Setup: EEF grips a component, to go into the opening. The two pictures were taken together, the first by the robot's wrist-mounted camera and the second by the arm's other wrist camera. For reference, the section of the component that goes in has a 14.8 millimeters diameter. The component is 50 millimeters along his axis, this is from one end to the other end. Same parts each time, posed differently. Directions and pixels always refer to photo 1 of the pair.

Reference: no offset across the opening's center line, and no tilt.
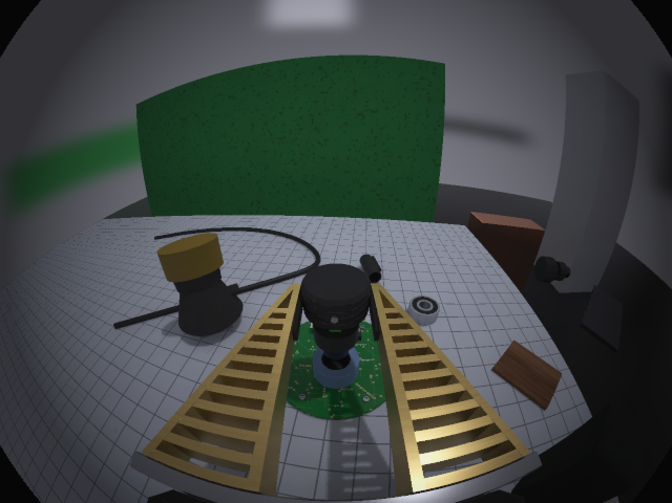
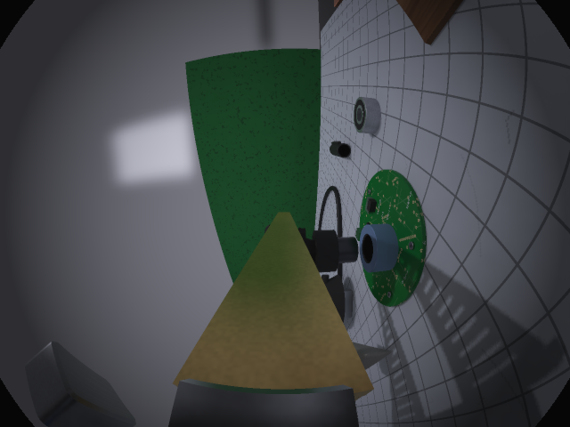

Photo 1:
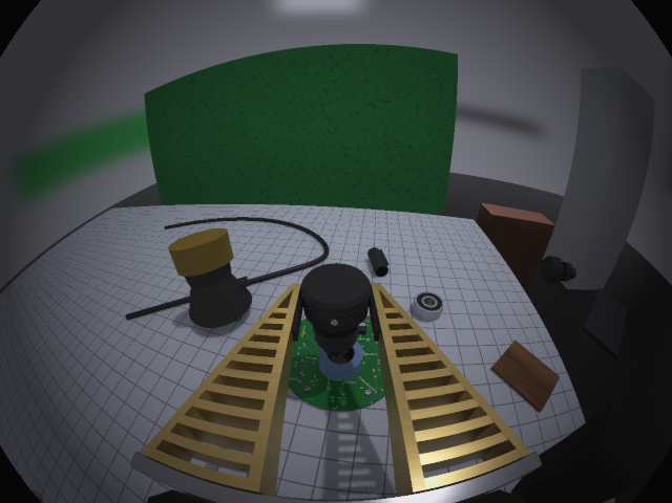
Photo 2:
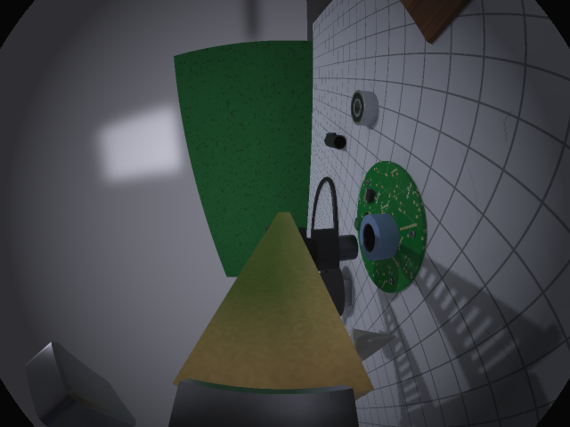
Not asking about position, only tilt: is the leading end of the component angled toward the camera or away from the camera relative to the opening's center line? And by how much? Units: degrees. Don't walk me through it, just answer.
0°
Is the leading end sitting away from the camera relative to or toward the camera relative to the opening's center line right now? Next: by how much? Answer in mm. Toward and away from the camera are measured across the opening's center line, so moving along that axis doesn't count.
3.8 mm toward

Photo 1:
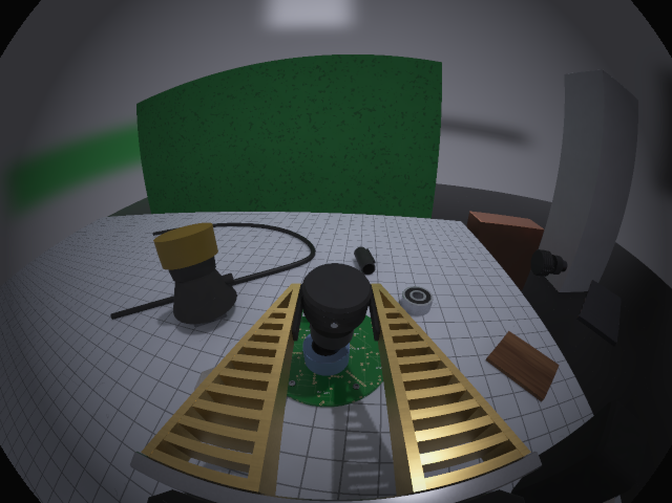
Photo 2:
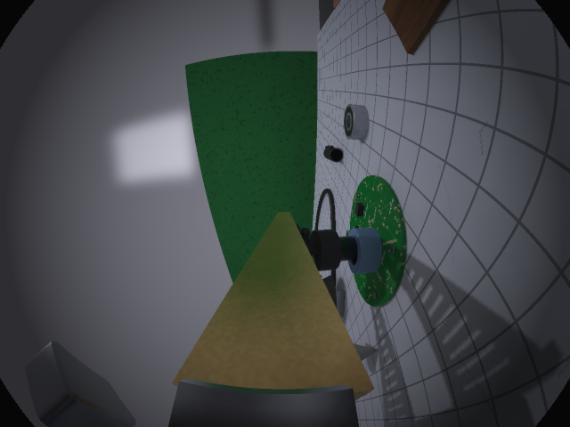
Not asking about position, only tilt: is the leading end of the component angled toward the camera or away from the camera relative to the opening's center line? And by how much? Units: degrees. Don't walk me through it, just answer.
9° away
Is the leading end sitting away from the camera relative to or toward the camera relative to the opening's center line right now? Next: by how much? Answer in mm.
0.1 mm away

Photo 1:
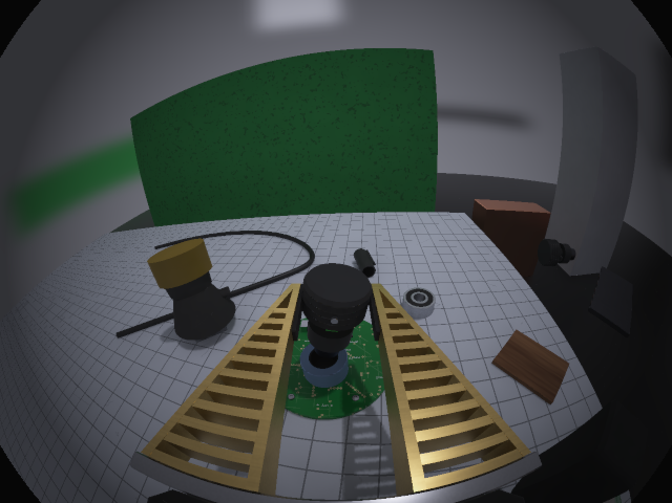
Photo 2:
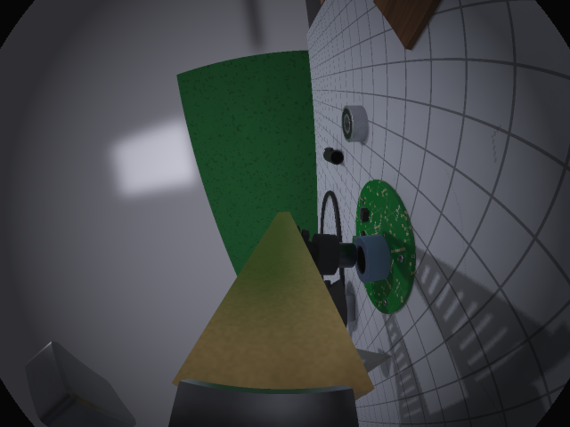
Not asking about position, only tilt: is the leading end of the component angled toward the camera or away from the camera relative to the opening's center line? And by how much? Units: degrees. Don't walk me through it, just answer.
3° away
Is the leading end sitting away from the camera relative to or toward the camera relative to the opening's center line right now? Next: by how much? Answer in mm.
1.8 mm away

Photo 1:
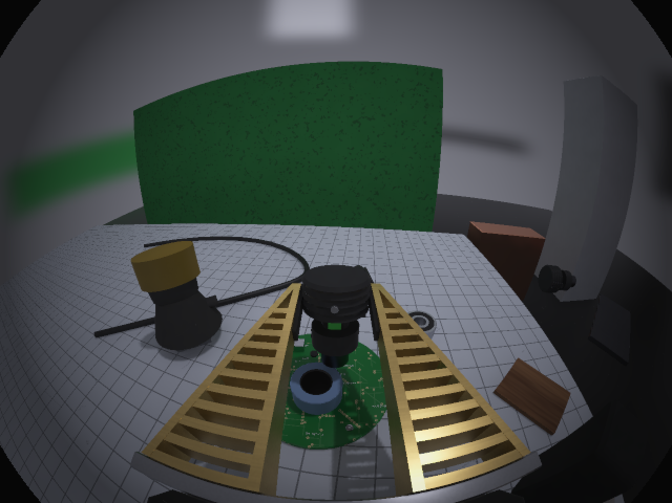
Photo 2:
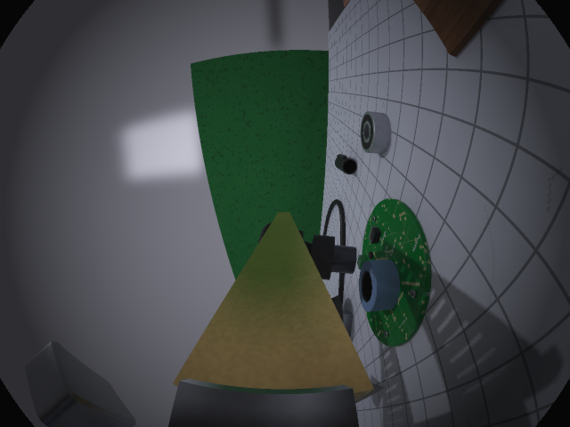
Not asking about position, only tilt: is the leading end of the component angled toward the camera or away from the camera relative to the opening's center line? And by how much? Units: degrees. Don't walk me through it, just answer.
10° toward
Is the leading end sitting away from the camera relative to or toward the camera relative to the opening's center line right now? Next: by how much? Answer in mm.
10.0 mm away

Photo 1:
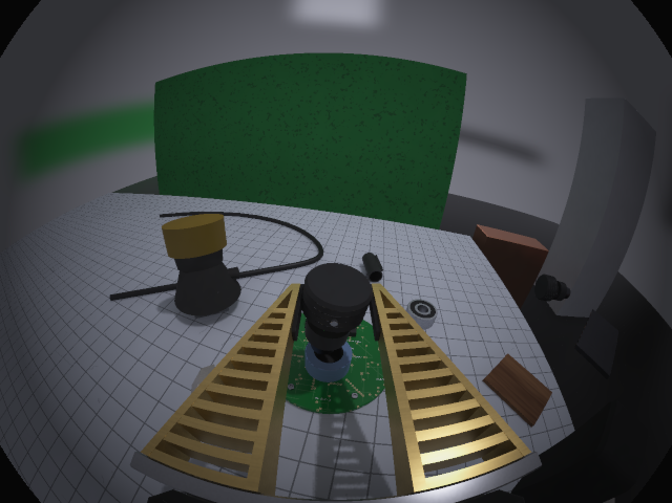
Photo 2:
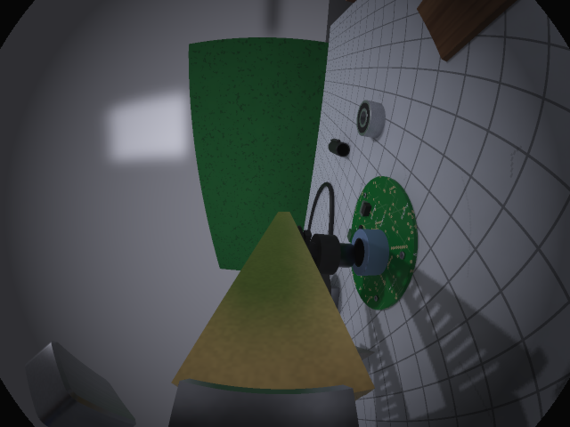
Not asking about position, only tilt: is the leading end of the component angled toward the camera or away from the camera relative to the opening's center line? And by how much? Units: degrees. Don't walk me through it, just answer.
5° away
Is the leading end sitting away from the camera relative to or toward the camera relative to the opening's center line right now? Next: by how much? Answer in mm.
1.5 mm away
